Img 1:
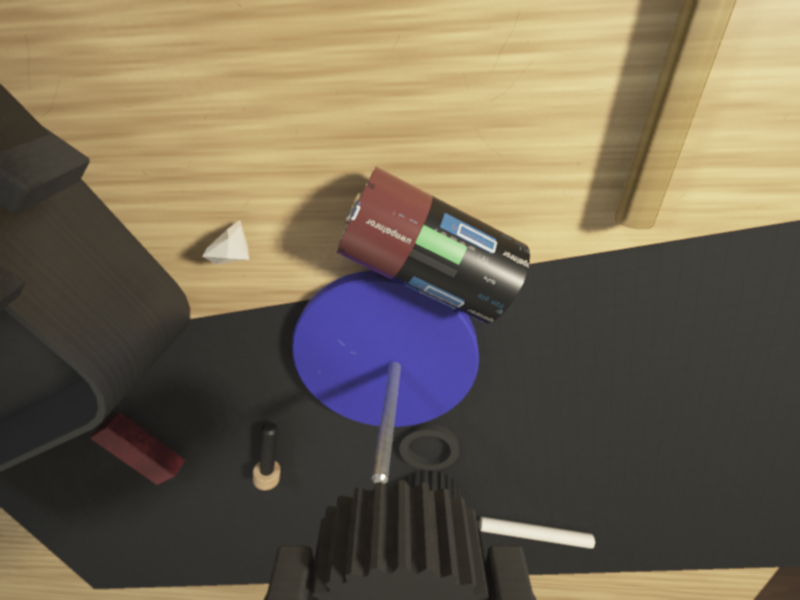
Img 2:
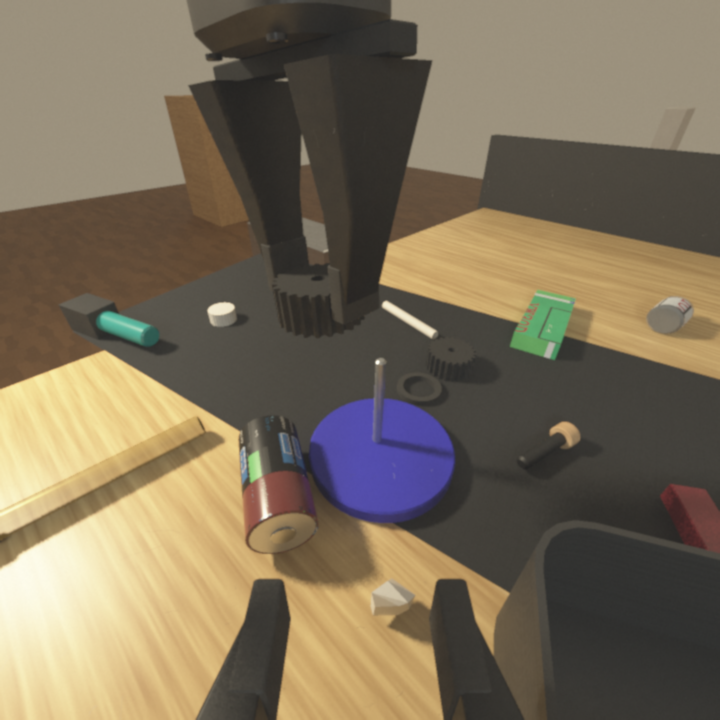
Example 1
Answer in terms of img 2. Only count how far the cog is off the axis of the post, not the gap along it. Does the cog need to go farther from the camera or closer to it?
Farther from the camera, by 12.4 mm.
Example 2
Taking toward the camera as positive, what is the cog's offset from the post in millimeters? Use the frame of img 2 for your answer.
12.4 mm
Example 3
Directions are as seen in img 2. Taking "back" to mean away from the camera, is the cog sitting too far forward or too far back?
too far forward
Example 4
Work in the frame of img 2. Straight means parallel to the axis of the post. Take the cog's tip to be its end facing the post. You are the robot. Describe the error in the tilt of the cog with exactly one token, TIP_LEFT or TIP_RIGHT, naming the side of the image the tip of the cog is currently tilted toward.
TIP_RIGHT
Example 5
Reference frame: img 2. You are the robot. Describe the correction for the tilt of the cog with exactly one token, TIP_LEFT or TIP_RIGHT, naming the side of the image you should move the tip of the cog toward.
TIP_LEFT
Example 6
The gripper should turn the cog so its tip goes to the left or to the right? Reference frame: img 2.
So the tip goes to the left.
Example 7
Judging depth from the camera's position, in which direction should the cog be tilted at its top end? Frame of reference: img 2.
Toward the camera's position
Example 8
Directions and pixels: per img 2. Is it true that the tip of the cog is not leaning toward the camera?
No
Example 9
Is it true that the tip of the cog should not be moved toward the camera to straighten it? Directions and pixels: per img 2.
Yes
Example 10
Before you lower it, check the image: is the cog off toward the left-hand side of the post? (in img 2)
Yes
